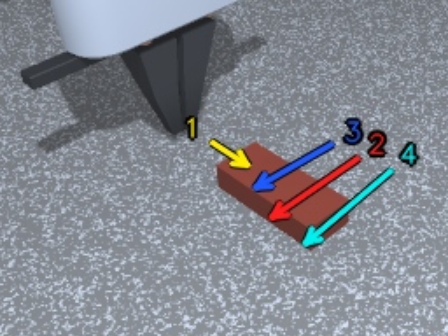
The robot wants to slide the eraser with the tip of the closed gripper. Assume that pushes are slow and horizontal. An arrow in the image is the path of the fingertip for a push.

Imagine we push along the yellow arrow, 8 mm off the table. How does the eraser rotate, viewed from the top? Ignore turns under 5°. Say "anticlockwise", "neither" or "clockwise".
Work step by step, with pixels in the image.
The push goes from [212, 142] to [247, 165].
In the image, it goes mostly right.
The center of mass is at [281, 193].
The push's line passes through the center of mass.
Pushing right, through the center of mass, slides it with almost no turn.
Answer: neither
